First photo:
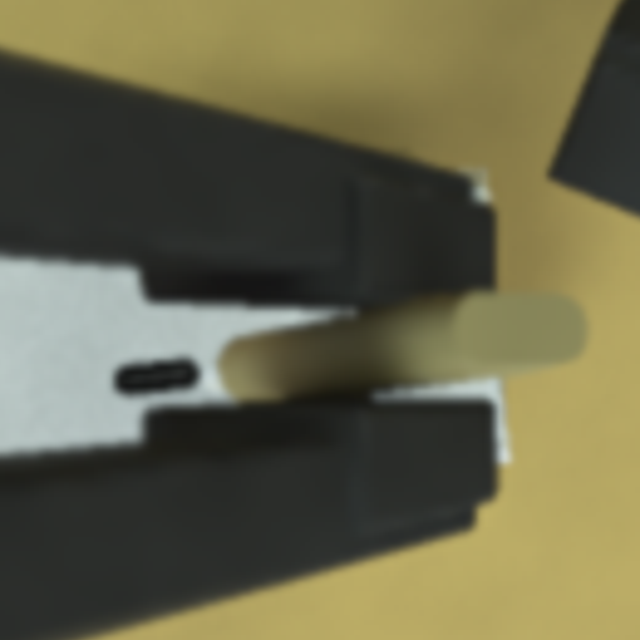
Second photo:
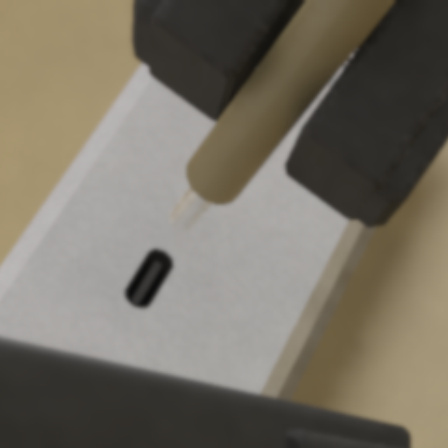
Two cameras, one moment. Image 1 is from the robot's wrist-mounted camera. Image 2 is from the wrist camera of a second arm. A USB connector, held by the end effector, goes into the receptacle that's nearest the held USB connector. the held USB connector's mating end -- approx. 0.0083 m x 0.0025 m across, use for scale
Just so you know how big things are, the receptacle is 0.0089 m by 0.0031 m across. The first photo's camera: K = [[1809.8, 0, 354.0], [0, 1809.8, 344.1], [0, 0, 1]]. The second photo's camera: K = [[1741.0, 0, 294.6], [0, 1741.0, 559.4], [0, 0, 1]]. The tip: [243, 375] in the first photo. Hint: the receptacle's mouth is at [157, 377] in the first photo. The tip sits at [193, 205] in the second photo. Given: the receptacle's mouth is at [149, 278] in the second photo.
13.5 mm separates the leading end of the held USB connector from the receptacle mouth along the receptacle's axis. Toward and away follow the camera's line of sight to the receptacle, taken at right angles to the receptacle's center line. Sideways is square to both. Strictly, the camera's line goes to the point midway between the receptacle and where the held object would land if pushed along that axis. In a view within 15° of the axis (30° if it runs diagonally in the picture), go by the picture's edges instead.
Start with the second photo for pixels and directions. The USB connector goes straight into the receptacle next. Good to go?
Not yet. Tilt the USB connector's rear end 5 degrees left, pivoting on its tip. Turn it 5 degrees counterclockwise, as seen from its rear end. Shift the USB connector 1.7 mm away from the camera. Then slide it straight in.
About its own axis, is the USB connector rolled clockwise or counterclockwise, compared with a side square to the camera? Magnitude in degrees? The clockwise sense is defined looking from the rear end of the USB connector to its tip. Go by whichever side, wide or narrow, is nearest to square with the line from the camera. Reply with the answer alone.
Clockwise, 1 degree
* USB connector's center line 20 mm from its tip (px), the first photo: [369, 354]
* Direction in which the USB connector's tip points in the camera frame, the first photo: [-0.52, 0.09, 0.85]
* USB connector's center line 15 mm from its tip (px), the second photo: [269, 107]
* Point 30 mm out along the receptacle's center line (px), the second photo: [270, 75]
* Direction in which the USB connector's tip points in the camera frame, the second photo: [-0.49, 0.42, 0.77]
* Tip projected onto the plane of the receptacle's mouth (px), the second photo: [143, 289]
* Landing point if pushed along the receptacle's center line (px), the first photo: [173, 374]
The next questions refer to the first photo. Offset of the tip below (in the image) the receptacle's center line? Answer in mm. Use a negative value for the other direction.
-0.3
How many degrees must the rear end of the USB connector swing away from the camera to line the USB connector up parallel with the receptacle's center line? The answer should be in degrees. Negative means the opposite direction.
0
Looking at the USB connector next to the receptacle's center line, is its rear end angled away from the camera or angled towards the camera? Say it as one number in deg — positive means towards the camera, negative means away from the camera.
0
